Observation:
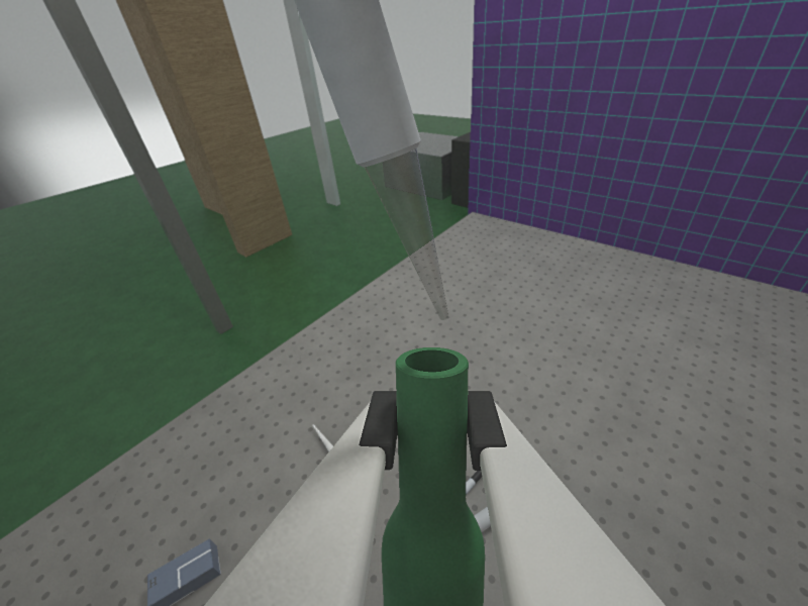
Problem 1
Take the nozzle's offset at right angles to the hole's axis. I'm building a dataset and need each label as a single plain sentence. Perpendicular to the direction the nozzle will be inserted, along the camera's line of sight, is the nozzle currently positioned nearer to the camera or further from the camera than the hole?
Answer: It is positioned further from the camera.

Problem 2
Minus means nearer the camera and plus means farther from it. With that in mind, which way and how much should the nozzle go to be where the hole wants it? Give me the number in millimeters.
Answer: -2.0 mm

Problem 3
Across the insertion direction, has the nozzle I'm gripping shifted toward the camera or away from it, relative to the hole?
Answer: It has shifted away from the camera.

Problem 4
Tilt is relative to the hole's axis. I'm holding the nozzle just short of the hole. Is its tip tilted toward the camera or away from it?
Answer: Away from the camera.

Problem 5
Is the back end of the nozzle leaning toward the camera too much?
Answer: Yes

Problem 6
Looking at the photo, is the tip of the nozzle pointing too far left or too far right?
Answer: It's pointing too far right.

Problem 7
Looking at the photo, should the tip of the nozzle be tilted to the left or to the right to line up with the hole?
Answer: To the left.

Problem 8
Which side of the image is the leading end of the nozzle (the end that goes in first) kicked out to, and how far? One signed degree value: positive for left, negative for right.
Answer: -17°

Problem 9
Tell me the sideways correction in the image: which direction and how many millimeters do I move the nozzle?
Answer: Left, 3.3 mm

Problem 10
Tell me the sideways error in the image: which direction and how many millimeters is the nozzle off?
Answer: Right, 3.3 mm

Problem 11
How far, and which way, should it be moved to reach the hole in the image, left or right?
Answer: 3.3 mm left
